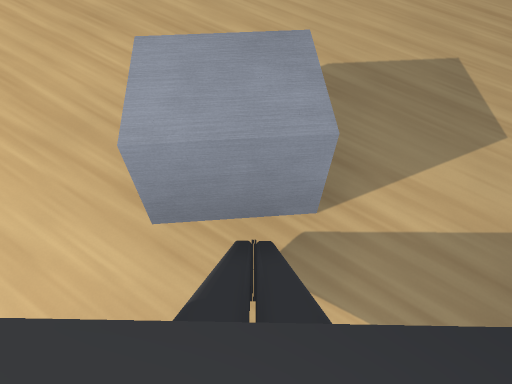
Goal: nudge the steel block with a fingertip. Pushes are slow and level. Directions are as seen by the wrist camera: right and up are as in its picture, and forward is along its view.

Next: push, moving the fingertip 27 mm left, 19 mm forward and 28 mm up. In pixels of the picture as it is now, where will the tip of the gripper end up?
(195, 185)

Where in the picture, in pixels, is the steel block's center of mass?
(229, 128)

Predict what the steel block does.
It slides, and turns clockwise by about 20° (seen from above).
